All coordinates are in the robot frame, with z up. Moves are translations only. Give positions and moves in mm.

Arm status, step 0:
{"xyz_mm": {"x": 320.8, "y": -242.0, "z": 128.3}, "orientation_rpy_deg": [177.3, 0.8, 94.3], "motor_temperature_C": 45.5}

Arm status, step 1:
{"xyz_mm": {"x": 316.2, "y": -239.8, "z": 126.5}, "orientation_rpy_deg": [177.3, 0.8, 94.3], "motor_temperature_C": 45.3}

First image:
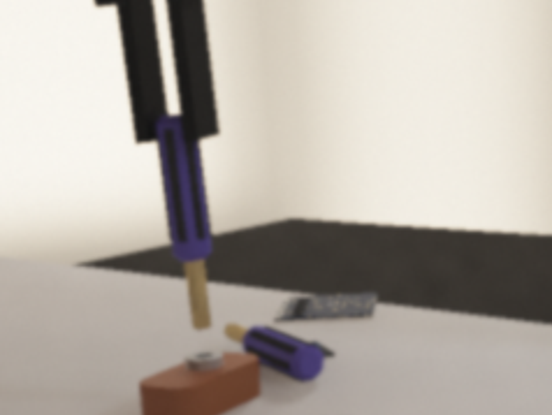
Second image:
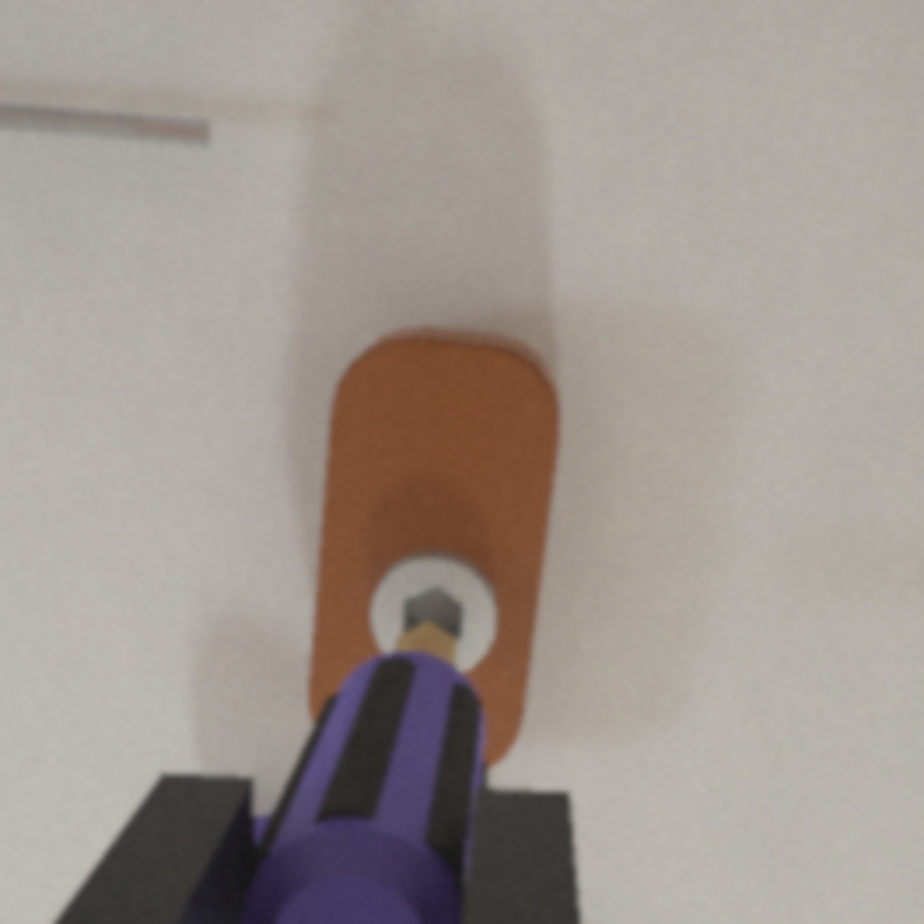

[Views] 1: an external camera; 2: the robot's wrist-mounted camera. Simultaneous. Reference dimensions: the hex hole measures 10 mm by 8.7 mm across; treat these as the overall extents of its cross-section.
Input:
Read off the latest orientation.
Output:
[177.3, 0.8, 94.3]
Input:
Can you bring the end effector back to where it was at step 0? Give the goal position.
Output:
{"x": 320.8, "y": -242.0, "z": 128.3}
